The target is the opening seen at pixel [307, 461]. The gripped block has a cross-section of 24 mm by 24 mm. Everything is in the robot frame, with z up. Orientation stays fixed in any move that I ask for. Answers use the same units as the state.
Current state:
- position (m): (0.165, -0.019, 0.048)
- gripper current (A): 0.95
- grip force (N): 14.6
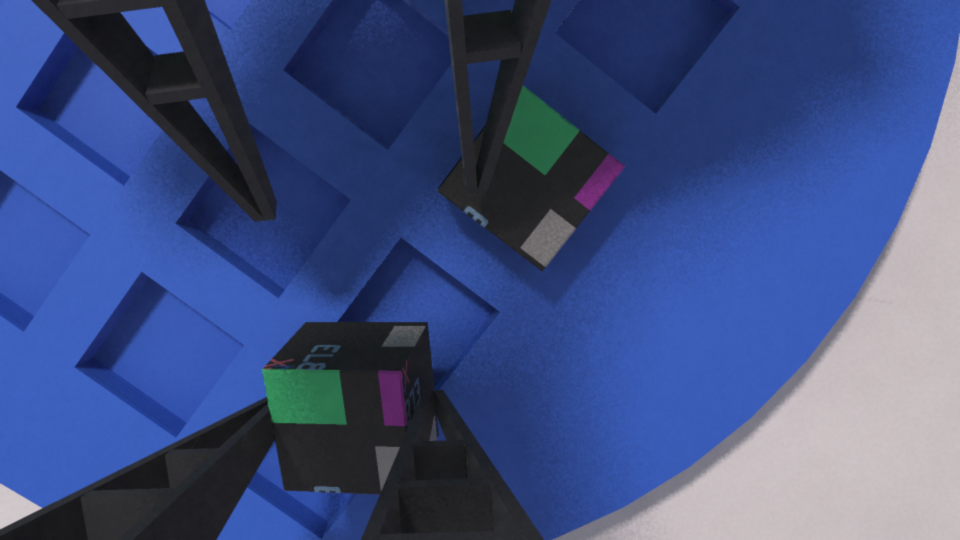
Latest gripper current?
0.95 A
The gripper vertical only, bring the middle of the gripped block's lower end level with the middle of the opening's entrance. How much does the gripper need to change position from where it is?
(0.000, 0.000, -0.007)
